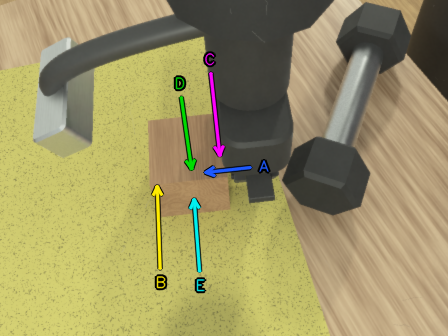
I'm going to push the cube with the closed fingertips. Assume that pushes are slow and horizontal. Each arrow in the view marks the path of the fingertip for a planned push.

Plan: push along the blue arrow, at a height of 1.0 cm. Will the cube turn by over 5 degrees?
No.
